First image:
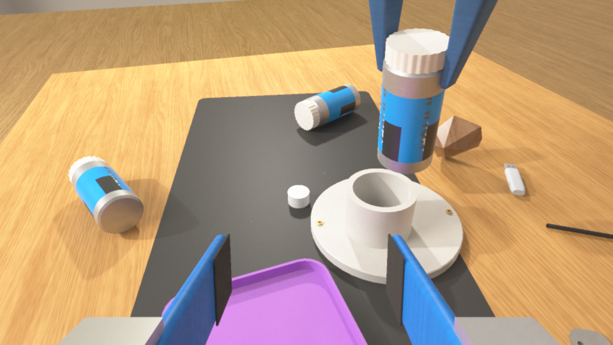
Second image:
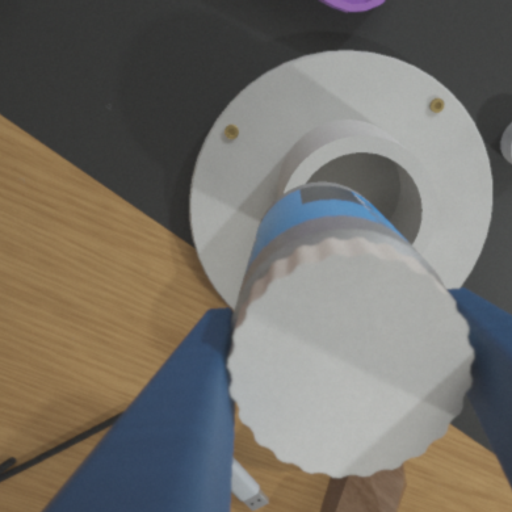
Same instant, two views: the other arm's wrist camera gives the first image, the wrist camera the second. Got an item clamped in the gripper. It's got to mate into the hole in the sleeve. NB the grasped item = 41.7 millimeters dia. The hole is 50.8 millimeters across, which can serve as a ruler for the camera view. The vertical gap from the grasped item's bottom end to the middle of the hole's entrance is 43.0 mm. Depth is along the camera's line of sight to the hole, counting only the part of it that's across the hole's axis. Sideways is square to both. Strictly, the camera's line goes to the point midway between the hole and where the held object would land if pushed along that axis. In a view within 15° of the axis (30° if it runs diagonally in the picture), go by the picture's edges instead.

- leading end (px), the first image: x=404, y=157
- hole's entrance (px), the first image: x=381, y=188
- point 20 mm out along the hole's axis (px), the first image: x=383, y=170
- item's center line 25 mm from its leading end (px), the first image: x=407, y=131
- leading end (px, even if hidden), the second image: x=320, y=247
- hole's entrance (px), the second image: x=359, y=218
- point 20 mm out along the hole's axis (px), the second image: x=367, y=234
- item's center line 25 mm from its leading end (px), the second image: x=325, y=266
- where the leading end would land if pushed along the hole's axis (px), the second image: x=310, y=209
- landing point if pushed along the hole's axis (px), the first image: x=397, y=200
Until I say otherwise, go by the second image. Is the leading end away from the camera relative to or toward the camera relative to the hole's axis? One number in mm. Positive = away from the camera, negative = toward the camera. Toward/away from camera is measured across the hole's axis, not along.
-10.5
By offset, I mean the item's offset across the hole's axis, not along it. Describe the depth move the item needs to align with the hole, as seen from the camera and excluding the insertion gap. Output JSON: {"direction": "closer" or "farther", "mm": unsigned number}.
{"direction": "farther", "mm": 10.5}
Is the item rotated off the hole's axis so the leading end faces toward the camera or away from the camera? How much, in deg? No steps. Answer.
away, 8°
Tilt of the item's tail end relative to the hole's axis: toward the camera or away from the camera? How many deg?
toward, 8°
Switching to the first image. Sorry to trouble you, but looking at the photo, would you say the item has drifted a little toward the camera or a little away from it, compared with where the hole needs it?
toward
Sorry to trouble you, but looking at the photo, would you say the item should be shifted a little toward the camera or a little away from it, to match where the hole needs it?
away
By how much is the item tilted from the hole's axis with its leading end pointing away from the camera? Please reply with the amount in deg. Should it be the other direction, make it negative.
8
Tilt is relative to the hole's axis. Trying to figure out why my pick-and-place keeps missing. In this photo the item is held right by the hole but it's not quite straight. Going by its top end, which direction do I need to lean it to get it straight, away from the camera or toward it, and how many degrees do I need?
Away from the camera, 8°
